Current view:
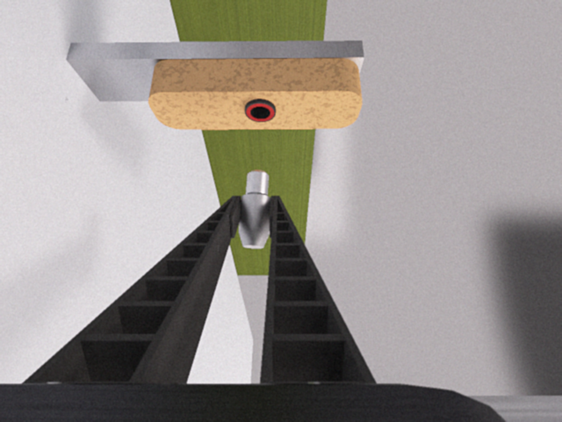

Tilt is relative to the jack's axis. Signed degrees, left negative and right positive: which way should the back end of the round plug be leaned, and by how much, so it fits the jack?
+2°
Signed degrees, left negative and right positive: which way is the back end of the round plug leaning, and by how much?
-2°
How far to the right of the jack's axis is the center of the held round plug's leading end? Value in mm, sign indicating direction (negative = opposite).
0
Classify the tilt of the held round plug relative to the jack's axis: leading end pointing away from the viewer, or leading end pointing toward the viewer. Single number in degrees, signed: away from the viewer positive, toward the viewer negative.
-6
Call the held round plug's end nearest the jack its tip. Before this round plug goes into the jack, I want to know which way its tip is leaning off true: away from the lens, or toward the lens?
Toward the lens
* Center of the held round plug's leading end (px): (258, 172)
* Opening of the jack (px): (260, 112)
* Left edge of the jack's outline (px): (250, 112)
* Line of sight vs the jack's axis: 53°
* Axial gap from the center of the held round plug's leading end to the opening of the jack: 39 mm
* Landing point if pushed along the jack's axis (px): (260, 110)
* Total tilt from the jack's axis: 7°
